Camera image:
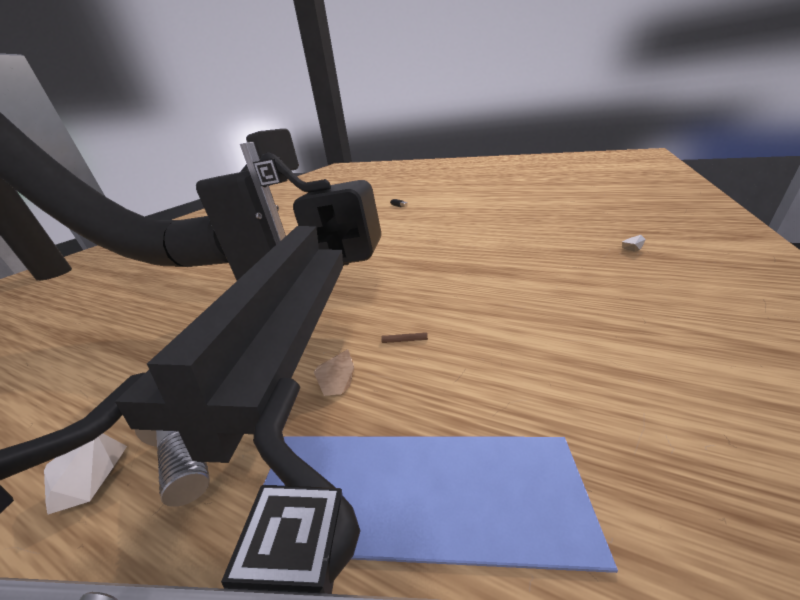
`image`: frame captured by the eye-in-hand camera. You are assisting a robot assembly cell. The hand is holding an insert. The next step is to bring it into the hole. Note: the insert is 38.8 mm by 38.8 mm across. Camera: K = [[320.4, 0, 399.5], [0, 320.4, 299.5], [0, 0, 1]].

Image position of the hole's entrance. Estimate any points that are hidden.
[332, 233]
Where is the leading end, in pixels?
[310, 257]
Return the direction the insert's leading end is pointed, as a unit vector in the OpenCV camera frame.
[0.03, -0.49, 0.87]
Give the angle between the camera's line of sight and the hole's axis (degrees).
24°
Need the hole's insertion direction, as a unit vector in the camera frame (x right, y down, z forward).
[0.10, -0.47, 0.88]
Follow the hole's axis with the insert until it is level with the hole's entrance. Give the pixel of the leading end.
[331, 235]
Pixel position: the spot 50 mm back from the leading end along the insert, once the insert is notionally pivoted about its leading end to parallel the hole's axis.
[273, 295]
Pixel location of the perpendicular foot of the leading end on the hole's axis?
[311, 254]
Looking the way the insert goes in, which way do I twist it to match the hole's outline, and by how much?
Counterclockwise, 11°
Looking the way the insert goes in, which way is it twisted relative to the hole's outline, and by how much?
Clockwise, 11°
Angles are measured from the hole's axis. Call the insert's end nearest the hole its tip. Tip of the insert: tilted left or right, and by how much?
Left by 4°
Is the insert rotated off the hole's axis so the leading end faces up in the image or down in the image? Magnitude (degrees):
up, 1°
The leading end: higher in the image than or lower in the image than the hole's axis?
lower
